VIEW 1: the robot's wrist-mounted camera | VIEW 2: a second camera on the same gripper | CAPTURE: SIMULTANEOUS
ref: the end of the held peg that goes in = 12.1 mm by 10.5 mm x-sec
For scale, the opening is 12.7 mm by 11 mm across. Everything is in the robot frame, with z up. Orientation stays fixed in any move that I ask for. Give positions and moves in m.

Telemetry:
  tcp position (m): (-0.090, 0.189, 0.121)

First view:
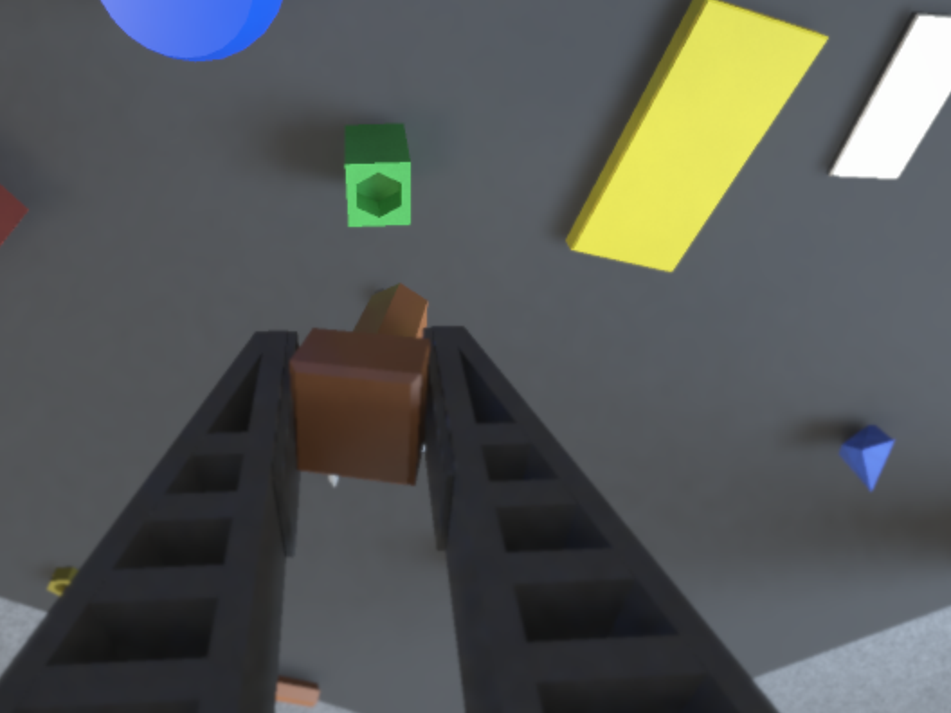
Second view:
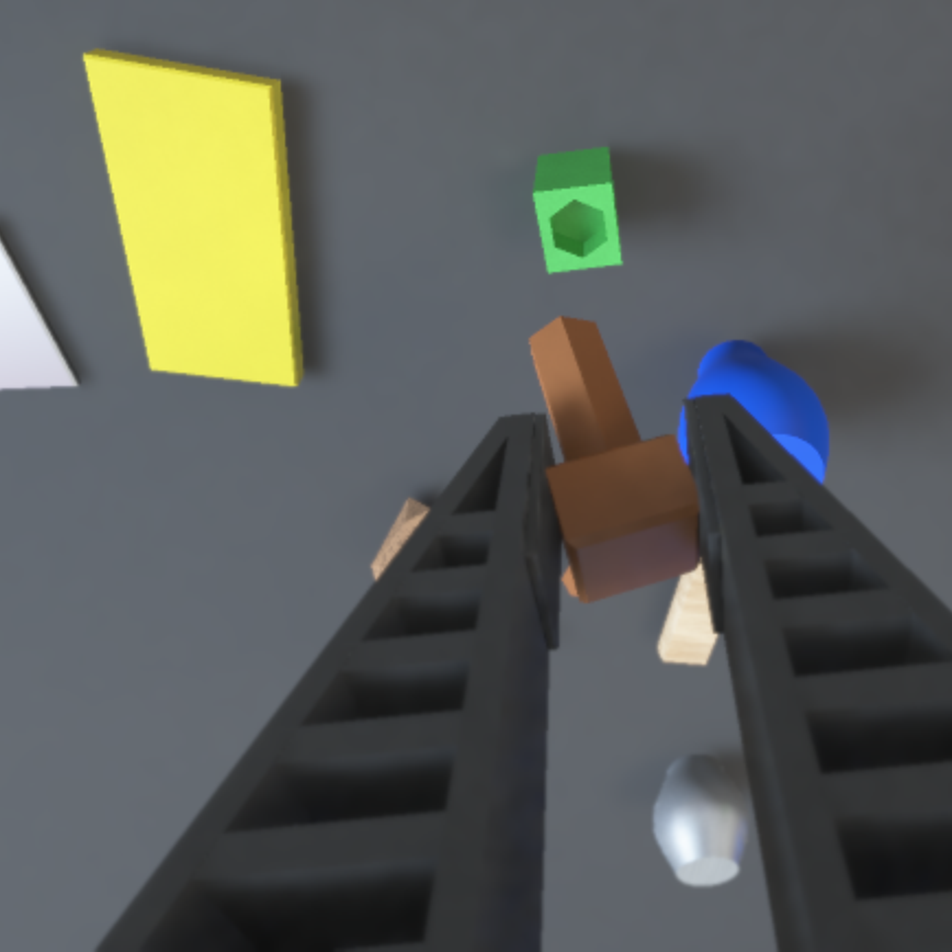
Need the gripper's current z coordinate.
0.121 m

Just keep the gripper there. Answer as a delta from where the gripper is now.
(0.000, 0.000, 0.000)

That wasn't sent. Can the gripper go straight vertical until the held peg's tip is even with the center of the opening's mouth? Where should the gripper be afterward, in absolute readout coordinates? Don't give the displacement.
(-0.090, 0.189, 0.076)
